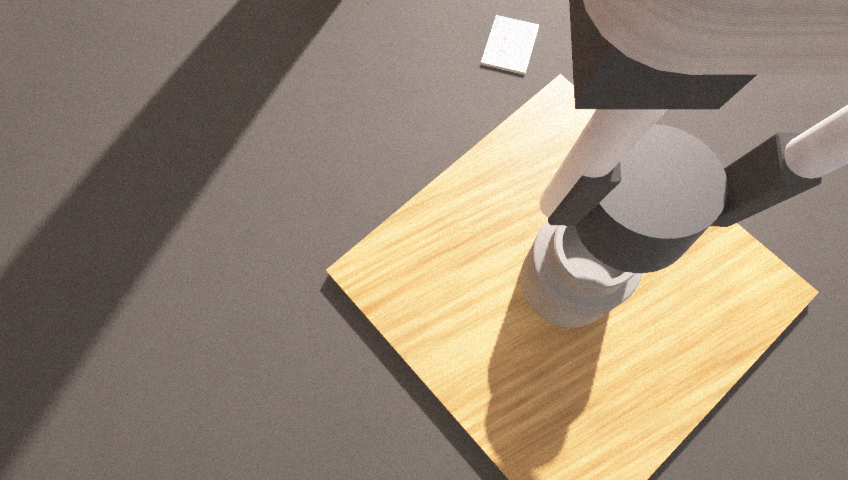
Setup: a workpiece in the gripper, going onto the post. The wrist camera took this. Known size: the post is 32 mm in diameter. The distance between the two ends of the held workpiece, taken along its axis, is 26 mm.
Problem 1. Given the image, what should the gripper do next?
Tilt the workpiece's back end 2° to the right and 5° toward the bottom of the picture, pivoting on its leading end. Move the workpiece 3.2 mm to the left. Then push it straight on.
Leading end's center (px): [631, 220]
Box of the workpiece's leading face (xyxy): [573, 171, 691, 273]
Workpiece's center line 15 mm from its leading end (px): [646, 197]
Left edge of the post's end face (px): [556, 245]
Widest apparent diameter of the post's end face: 88 px
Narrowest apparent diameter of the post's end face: 78 px
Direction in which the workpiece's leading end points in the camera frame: [0.07, 0.41, 0.91]
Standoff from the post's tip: 25.6 mm
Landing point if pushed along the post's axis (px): [608, 245]
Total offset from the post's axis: 3.2 mm
